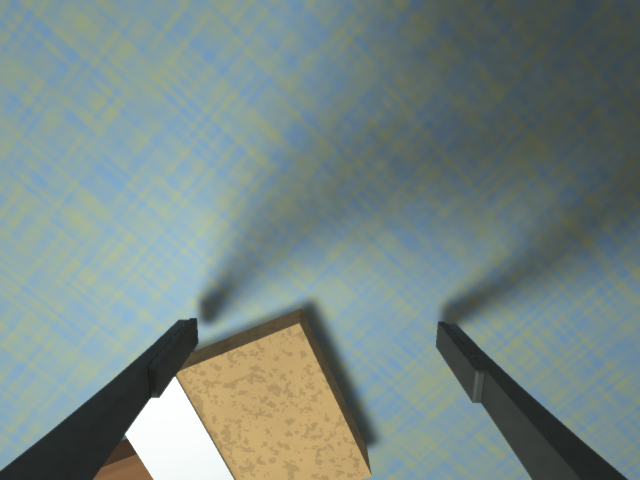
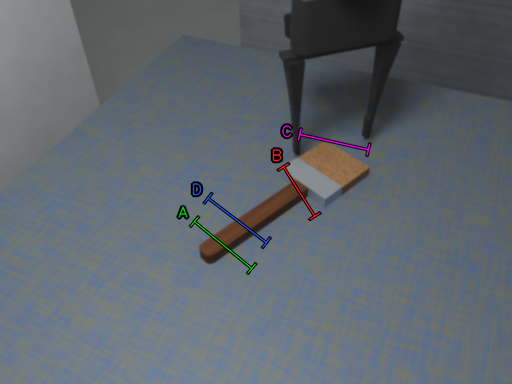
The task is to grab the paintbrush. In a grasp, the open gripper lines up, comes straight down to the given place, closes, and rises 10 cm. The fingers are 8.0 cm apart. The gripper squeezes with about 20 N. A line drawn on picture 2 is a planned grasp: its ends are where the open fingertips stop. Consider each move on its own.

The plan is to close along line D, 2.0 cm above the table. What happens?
The fingers miss it, and close on air.

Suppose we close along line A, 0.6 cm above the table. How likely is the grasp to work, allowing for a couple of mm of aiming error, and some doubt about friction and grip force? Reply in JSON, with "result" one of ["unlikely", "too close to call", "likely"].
{"result": "likely"}
